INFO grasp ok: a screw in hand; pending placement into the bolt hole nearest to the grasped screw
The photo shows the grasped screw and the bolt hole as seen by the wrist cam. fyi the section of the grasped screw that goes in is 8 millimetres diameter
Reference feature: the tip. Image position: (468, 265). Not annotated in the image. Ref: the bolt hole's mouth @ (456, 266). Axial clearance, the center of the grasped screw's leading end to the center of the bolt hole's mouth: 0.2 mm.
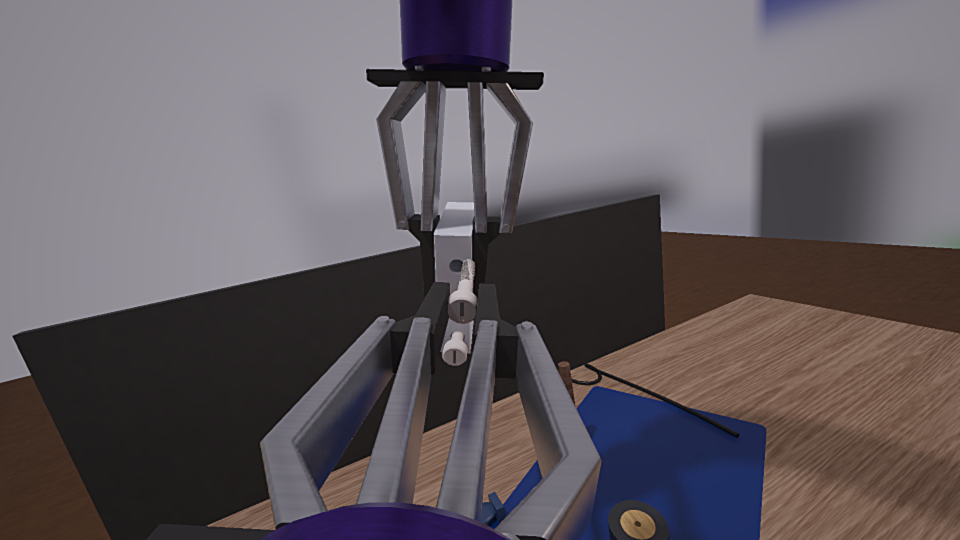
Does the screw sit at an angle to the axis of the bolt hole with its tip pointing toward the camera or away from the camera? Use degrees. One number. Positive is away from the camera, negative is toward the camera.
0
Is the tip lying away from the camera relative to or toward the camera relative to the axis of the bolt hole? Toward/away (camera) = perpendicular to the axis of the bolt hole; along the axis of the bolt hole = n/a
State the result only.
Toward
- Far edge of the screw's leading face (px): (467, 270)
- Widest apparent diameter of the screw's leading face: 13 px
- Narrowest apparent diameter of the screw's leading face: 11 px
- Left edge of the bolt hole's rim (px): (449, 264)
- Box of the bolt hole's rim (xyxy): [449, 259, 464, 273]
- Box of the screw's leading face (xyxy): [462, 259, 475, 270]
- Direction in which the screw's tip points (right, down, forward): [0.04, -0.45, 0.89]
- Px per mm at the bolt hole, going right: 1.7
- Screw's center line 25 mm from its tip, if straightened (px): (465, 285)
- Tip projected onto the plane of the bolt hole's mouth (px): (468, 265)
